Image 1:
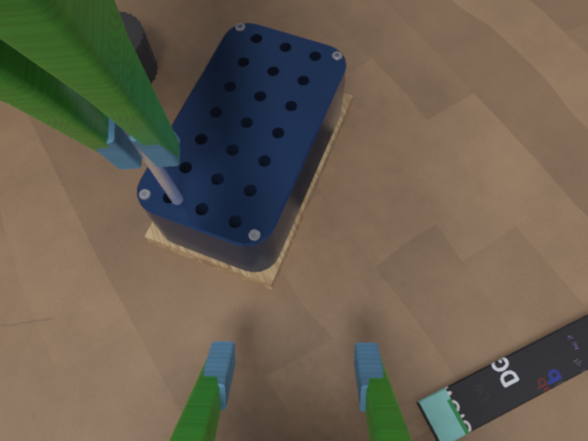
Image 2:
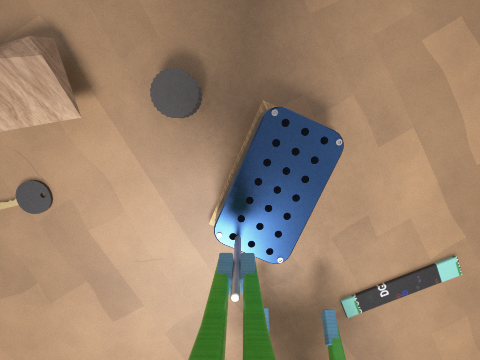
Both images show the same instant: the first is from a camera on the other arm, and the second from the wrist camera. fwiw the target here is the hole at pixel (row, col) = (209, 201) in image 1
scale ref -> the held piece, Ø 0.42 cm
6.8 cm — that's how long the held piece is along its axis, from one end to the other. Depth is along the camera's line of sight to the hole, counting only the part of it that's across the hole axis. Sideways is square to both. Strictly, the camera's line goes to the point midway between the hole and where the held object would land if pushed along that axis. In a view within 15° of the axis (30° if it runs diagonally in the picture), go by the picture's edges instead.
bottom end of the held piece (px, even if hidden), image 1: (177, 200)
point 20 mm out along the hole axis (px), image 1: (190, 184)
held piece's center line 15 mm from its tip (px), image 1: (165, 181)
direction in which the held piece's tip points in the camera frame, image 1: [0.07, 0.39, 0.92]
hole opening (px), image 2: (251, 244)
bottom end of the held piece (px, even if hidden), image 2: (238, 238)
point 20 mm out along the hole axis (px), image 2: (253, 257)
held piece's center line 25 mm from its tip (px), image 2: (237, 255)
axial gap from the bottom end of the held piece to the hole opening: 0.2 mm
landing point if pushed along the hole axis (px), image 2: (238, 238)
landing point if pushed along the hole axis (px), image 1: (178, 200)
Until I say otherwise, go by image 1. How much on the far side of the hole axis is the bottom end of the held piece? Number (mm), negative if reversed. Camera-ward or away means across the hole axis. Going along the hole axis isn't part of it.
7.6
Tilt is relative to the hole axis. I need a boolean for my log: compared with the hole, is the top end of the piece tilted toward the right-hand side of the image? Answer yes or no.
no
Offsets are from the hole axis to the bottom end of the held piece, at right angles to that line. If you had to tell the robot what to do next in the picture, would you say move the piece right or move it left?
I'd say move it right.
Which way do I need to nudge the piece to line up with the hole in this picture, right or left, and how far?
Right, 6.2 mm
